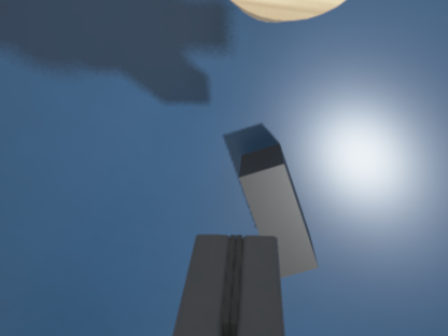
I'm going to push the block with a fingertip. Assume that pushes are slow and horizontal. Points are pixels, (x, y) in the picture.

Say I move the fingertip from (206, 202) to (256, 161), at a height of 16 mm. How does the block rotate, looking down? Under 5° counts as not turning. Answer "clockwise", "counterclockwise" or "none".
clockwise
